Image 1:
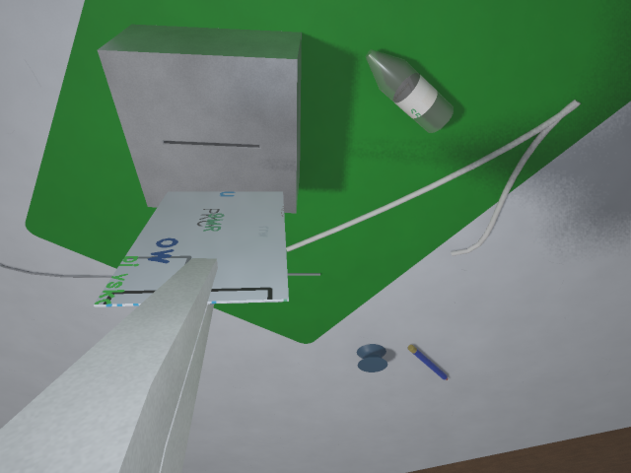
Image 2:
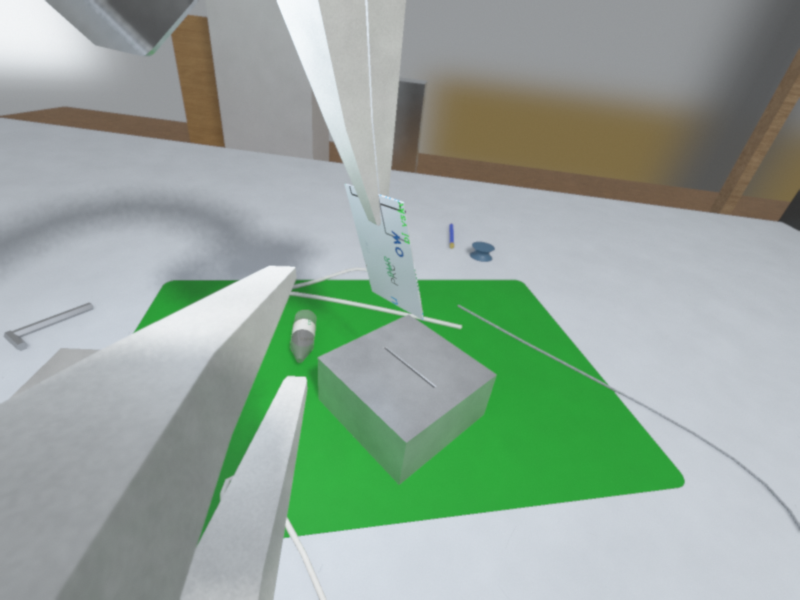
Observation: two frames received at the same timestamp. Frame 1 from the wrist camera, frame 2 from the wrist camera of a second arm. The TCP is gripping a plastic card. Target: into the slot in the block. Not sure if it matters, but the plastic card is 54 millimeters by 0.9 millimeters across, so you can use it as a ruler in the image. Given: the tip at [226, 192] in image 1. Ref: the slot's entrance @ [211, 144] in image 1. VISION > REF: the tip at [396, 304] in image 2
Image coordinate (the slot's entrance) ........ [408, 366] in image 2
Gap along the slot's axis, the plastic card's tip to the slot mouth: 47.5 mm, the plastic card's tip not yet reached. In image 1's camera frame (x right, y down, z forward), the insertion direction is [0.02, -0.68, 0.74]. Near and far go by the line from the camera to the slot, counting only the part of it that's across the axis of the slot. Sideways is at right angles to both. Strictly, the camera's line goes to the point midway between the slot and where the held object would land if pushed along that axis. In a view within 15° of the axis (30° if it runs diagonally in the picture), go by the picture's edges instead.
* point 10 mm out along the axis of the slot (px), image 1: [207, 153]
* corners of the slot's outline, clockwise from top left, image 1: [164, 141], [258, 145], [258, 148], [164, 143]
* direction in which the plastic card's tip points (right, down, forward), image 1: [-0.09, -0.47, 0.88]
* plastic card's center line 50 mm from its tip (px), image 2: [383, 245]
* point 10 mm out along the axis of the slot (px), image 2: [409, 356]
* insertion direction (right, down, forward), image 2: [-0.10, 0.83, 0.55]
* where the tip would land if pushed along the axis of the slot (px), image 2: [390, 354]
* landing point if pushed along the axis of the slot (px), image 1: [242, 142]

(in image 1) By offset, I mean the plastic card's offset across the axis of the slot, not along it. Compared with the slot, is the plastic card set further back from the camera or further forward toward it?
Further forward

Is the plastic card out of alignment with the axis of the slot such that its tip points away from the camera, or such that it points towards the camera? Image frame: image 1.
away

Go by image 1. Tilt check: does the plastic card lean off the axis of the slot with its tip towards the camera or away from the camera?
away

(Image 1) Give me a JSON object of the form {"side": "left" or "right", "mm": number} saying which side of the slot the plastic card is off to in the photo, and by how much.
{"side": "right", "mm": 15.2}

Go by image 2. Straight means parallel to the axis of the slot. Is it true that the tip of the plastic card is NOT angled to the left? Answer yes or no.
yes

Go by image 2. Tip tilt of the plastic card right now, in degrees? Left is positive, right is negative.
-14.3°

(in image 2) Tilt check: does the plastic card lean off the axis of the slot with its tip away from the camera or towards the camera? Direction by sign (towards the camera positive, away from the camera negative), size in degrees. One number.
-7.3

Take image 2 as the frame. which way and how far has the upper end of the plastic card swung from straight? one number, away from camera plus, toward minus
-7.3°

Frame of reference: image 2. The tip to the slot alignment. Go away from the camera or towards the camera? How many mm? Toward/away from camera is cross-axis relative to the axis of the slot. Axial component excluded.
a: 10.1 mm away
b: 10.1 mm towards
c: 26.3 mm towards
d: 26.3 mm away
b
